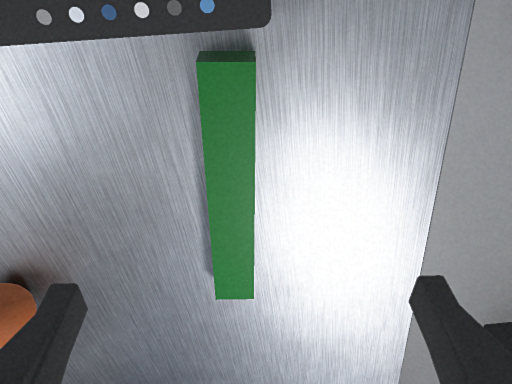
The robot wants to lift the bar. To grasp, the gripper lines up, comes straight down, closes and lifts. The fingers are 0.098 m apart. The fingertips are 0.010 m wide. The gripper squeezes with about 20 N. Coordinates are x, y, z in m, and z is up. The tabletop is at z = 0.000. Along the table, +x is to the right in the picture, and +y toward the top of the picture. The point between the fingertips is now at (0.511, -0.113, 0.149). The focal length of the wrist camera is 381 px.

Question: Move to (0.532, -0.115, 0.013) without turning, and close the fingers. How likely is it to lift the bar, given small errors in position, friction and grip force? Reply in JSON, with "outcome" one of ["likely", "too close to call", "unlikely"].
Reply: {"outcome": "too close to call"}
